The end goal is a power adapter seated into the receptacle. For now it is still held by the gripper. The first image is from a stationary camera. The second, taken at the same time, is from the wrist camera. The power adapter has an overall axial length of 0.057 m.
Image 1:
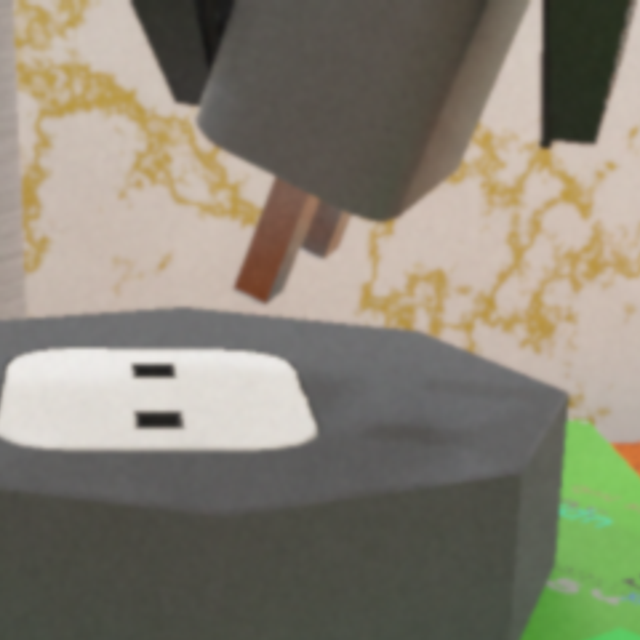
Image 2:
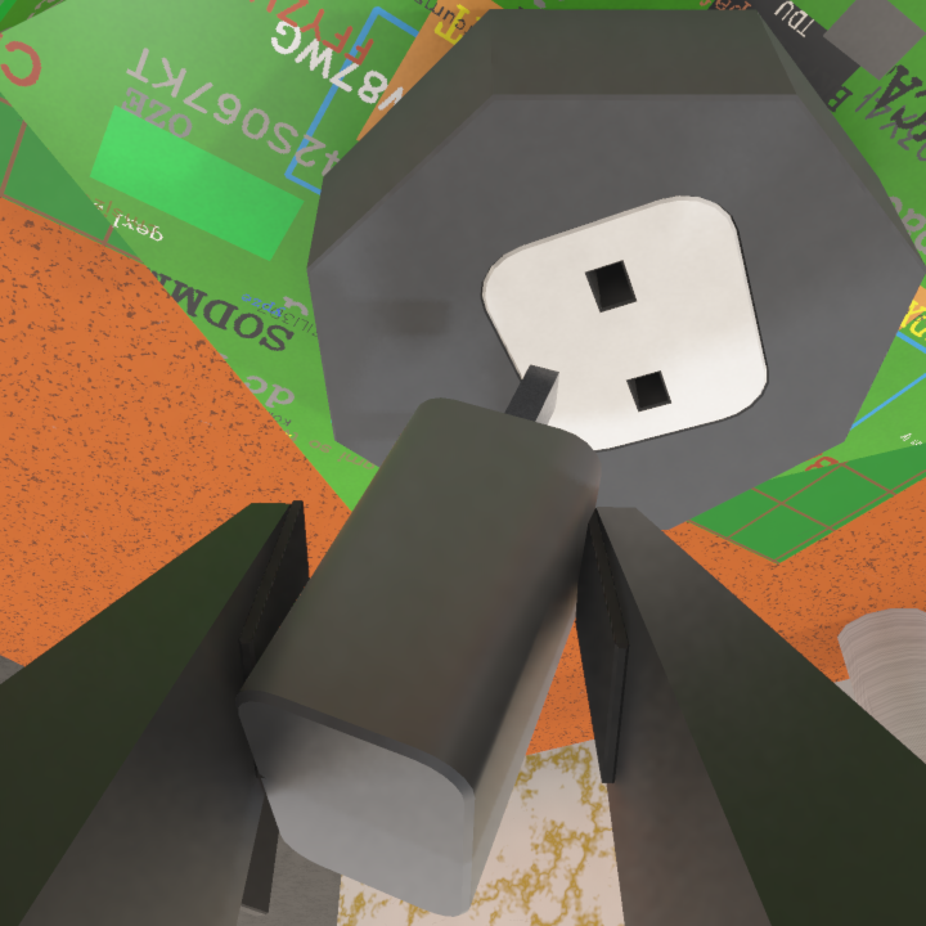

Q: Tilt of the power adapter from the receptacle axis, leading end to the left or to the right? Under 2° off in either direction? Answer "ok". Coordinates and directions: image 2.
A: right
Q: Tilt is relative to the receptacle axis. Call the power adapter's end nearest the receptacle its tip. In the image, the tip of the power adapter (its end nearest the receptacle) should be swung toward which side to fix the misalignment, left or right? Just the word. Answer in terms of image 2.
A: left
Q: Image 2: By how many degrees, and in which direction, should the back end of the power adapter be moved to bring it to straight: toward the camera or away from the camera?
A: 7°, away from the camera
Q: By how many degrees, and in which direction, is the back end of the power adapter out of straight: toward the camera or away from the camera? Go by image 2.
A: 7°, toward the camera
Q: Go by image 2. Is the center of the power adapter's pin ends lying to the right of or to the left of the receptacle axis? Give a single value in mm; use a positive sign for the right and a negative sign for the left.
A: -15
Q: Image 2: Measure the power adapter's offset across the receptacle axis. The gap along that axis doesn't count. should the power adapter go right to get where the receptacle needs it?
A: yes
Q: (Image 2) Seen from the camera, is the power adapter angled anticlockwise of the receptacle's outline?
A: No
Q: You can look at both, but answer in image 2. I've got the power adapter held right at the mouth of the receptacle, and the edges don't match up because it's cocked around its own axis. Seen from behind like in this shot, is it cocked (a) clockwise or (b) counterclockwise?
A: a
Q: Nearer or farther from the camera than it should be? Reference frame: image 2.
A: farther
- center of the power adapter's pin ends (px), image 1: (287, 271)
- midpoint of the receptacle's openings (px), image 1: (156, 394)
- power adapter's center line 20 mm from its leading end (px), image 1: (350, 109)
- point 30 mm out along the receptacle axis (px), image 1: (152, 129)
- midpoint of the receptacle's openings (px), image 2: (631, 342)
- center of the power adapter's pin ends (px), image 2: (538, 443)
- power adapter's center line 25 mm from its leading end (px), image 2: (474, 577)
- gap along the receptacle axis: 15 mm
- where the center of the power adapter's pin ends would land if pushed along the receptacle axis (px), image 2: (533, 369)
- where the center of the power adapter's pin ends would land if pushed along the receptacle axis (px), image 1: (285, 395)
